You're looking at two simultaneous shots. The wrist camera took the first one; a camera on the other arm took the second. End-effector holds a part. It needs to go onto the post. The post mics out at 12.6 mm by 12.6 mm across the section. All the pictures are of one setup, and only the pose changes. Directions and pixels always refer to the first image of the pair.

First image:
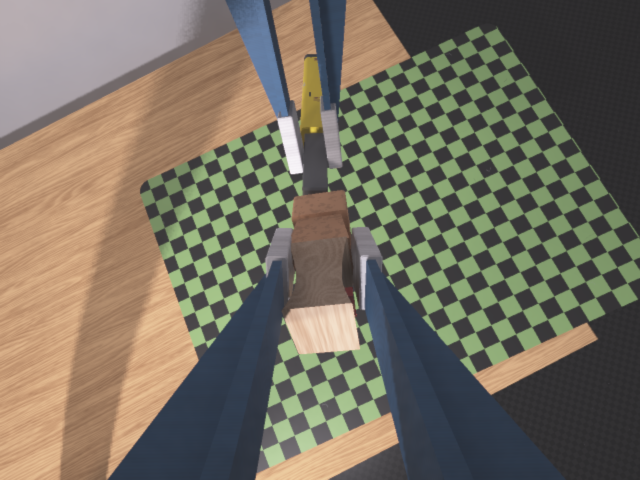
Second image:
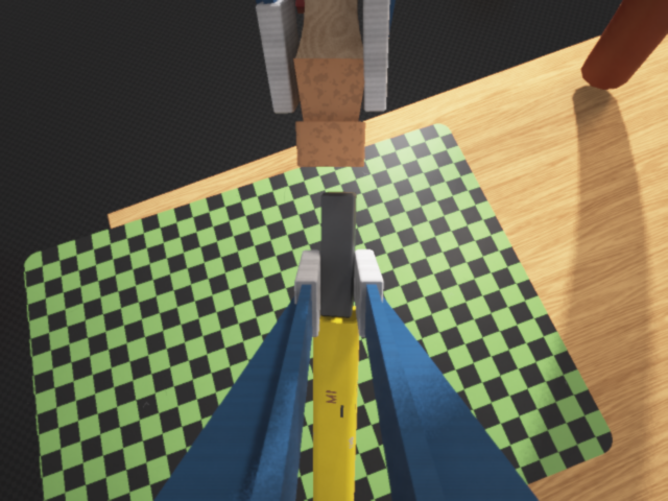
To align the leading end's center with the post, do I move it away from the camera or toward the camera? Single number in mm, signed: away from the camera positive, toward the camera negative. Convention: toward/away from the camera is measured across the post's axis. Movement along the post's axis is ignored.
0.3
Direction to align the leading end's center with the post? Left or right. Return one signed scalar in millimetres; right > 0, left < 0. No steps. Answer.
-3.7
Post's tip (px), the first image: (315, 198)
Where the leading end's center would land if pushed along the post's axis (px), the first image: (322, 198)
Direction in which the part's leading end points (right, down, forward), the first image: [0.01, -0.67, 0.74]

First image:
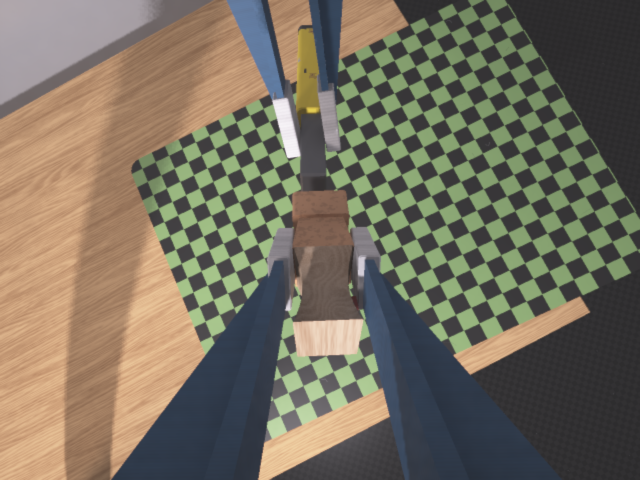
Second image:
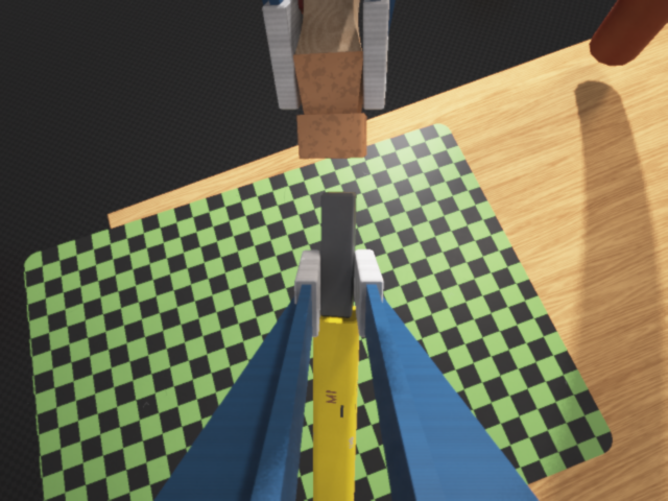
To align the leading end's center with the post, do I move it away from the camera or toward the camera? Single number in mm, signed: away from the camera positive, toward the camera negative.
-3.7
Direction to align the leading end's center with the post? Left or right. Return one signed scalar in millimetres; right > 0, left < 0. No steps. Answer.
-2.5
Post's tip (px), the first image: (313, 184)
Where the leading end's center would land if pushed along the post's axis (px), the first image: (318, 189)
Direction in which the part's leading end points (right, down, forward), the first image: [-0.04, -0.75, 0.65]
